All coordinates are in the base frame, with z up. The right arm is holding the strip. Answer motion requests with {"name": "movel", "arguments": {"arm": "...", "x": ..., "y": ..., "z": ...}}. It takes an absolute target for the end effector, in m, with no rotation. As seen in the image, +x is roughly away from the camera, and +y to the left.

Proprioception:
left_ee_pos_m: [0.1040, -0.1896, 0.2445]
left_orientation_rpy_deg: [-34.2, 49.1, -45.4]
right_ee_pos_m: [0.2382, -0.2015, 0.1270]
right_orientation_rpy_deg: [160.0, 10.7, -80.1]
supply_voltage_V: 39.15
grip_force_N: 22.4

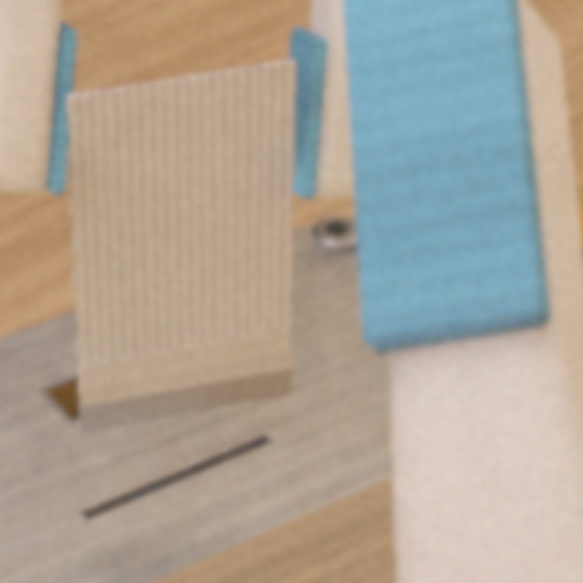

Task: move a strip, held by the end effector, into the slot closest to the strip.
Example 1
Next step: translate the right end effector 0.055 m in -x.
{"name": "movel", "arguments": {"arm": "right", "x": 0.1832, "y": -0.2015, "z": 0.1270}}
